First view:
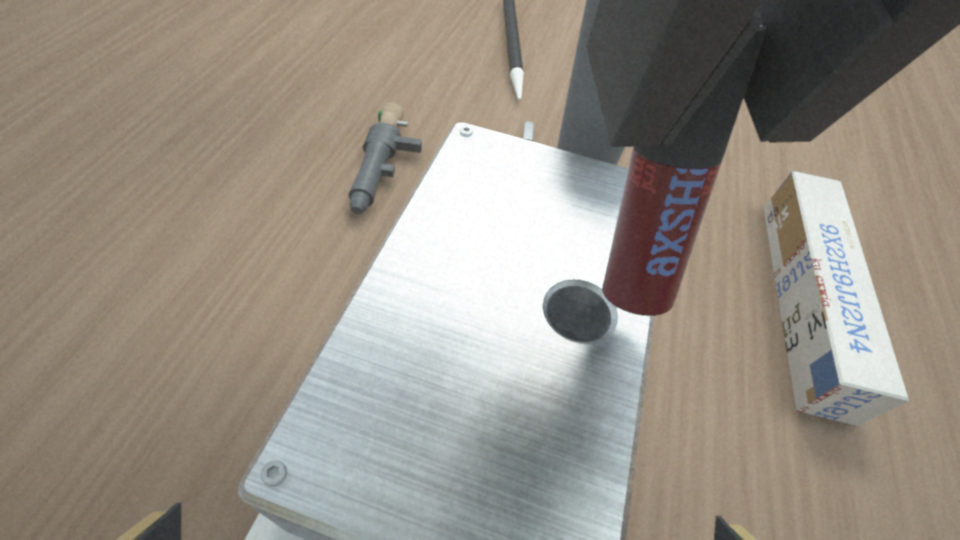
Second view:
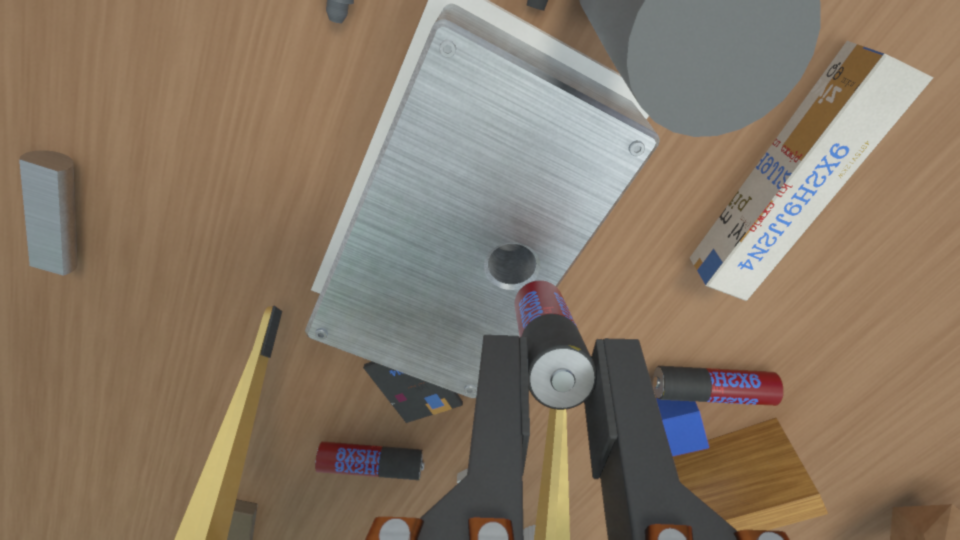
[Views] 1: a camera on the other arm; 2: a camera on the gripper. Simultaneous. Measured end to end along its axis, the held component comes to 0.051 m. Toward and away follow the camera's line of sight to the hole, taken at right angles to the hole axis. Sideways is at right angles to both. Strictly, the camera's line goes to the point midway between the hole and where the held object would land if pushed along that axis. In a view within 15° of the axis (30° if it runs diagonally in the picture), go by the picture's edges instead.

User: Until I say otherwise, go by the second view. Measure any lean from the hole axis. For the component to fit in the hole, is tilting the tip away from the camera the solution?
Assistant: No
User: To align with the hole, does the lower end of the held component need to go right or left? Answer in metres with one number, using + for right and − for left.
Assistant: -0.0070
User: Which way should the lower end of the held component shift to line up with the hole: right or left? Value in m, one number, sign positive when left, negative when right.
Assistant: 0.0070
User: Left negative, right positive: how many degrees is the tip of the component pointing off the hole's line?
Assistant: -2.7°
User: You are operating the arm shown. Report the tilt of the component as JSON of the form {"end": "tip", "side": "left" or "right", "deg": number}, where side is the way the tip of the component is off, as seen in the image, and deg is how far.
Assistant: {"end": "tip", "side": "left", "deg": 2.7}
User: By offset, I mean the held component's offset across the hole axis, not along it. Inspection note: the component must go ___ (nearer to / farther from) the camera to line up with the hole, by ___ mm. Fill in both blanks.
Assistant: Nearer to, 5.6 mm
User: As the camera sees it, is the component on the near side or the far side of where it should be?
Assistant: the far side
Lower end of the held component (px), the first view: (637, 295)
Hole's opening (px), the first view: (580, 310)
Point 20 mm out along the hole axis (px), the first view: (605, 255)
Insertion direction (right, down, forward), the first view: [-0.08, 0.59, 0.80]
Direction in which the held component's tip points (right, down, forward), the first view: [-0.04, 0.82, 0.57]
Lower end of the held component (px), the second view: (538, 303)
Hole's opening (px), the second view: (512, 266)
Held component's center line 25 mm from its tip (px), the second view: (548, 334)
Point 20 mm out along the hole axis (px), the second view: (514, 306)
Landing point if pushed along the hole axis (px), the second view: (536, 279)
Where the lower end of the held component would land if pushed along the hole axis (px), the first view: (618, 325)
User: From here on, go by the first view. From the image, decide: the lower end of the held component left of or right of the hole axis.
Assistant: Right
